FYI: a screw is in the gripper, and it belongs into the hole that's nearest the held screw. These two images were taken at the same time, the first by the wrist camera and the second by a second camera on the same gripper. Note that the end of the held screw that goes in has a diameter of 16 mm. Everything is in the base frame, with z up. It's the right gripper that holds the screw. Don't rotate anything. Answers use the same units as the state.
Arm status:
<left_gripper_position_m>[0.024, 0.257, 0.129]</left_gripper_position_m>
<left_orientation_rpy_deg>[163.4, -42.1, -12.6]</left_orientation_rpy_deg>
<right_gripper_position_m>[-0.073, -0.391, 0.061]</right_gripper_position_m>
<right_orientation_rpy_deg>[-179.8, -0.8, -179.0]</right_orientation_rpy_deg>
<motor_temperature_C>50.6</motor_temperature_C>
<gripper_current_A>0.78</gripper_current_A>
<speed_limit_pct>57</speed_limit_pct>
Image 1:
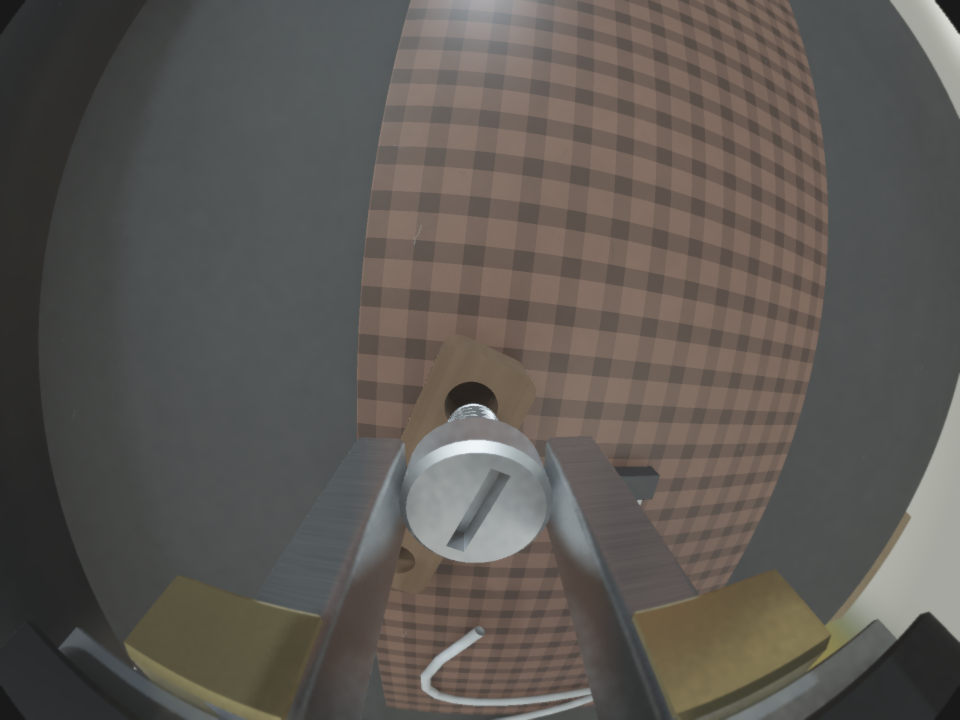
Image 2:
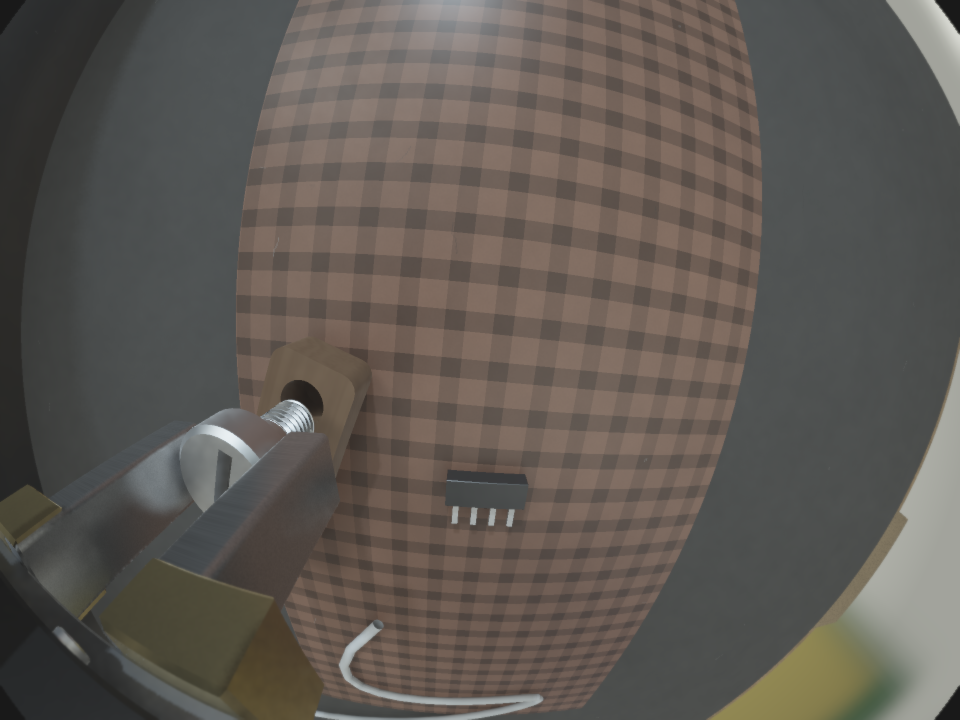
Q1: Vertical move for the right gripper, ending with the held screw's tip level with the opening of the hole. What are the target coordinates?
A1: [-0.073, -0.391, 0.053]
